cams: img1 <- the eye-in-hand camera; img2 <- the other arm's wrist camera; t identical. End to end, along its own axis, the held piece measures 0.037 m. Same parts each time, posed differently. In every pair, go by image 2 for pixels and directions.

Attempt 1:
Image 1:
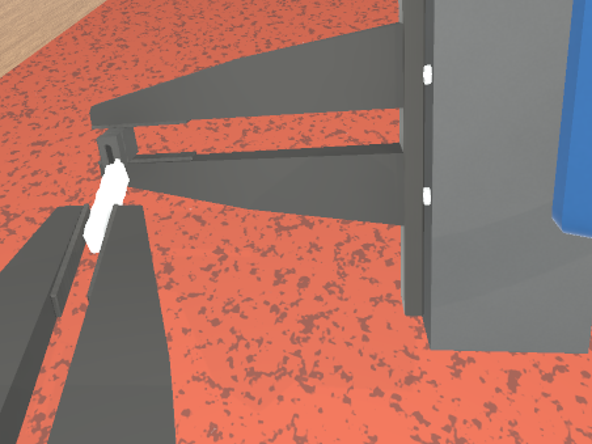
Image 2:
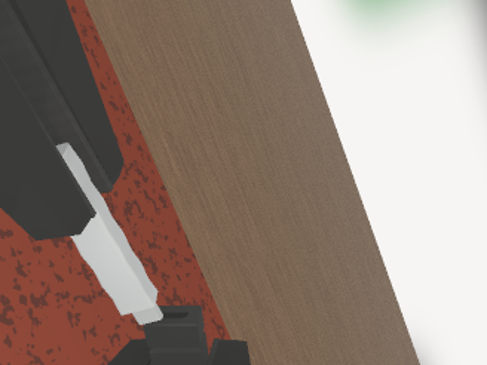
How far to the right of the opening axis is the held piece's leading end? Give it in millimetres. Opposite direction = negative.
-4.3

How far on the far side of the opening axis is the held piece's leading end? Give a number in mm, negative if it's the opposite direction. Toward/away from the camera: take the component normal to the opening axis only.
-1.6

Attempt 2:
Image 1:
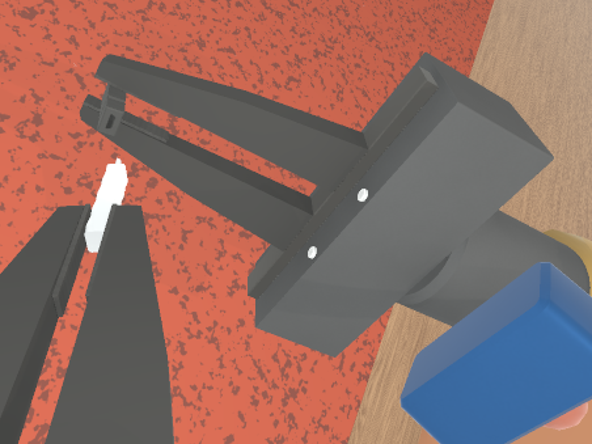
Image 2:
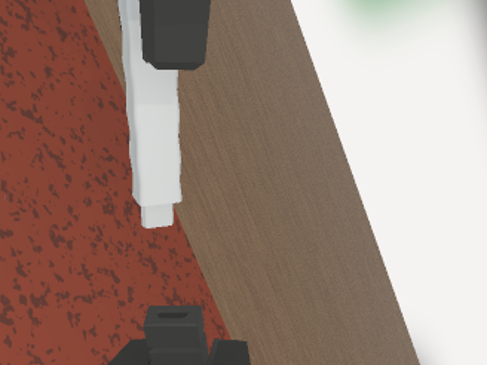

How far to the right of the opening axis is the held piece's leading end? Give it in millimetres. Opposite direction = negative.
0.6

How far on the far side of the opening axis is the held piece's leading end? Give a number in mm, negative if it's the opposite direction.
-4.5

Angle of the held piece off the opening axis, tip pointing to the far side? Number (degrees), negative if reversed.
-5.7
